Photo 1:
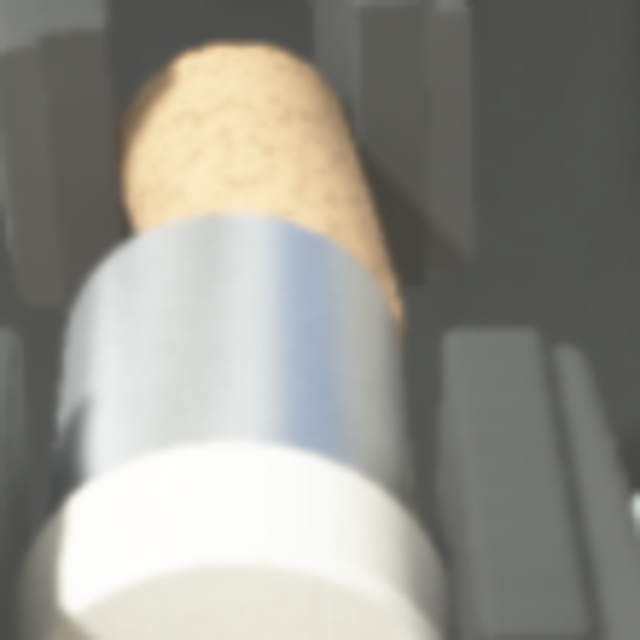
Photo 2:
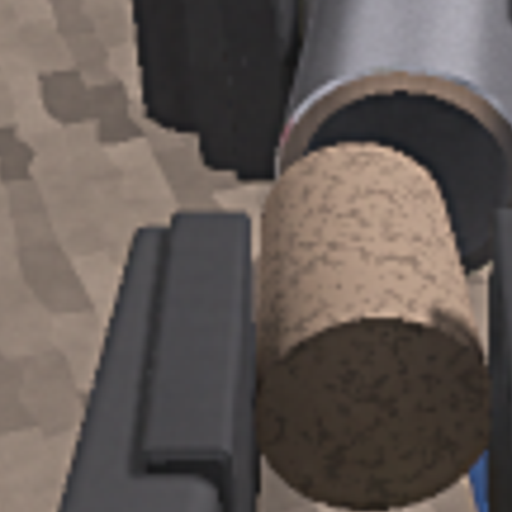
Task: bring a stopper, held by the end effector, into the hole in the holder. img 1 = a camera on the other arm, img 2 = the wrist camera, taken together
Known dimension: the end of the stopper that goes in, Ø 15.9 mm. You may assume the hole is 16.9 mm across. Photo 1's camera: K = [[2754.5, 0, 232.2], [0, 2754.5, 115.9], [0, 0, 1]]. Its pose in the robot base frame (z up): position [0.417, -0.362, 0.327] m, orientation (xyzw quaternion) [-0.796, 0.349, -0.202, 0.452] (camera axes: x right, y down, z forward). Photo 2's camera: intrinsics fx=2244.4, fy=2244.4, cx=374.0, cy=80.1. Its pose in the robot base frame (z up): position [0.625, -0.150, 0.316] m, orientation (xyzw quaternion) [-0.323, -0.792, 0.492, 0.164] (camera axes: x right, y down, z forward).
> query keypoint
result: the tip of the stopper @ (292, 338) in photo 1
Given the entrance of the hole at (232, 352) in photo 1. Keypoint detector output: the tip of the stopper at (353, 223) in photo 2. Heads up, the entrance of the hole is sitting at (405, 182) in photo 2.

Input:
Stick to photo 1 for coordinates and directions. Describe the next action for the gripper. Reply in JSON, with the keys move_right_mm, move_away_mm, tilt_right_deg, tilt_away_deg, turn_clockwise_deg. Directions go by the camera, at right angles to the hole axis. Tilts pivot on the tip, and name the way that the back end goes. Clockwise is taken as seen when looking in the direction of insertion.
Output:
{"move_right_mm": -3.9, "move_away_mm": -1.6, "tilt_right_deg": 9, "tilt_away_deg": 1, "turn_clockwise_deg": 0}
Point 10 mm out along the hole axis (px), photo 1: (232, 267)
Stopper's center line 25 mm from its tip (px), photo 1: (231, 148)
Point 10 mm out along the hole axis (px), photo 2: (394, 252)
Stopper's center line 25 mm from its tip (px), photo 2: (375, 417)
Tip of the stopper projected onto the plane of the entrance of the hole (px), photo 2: (358, 197)
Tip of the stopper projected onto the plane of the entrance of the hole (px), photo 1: (293, 371)
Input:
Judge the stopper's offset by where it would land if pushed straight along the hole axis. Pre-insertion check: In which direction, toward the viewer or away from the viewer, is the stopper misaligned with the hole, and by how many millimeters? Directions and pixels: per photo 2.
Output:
Away from the viewer, 2.2 mm
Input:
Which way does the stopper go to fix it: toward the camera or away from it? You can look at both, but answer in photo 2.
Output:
Toward the camera, 2.2 mm.
